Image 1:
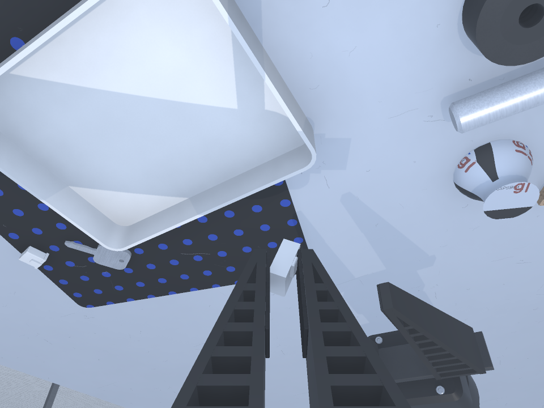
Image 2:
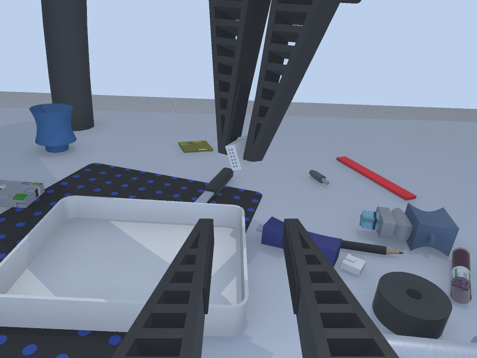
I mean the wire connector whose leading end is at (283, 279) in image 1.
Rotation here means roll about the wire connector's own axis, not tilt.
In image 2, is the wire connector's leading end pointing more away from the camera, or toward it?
Toward
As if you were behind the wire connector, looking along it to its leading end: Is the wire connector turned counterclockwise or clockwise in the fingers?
Clockwise
